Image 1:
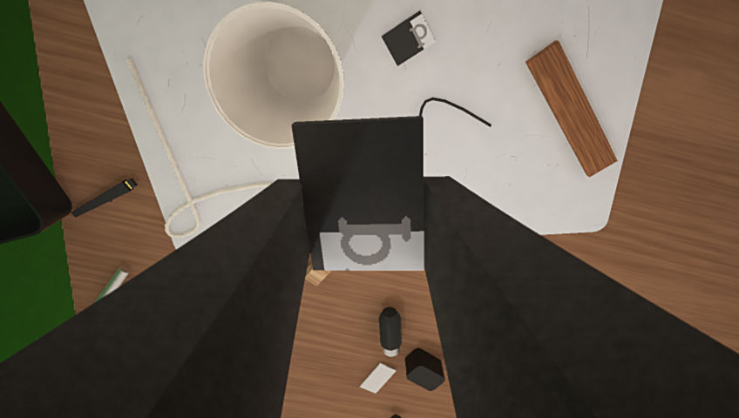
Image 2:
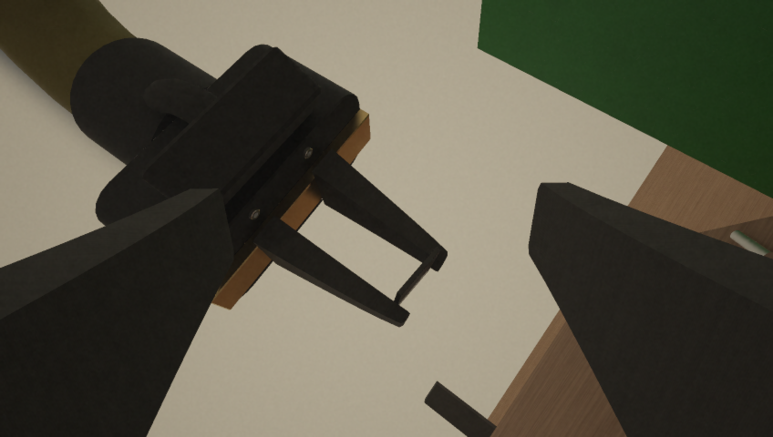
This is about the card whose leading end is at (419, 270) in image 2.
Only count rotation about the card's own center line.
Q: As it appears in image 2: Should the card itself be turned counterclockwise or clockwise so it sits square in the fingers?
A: Counterclockwise
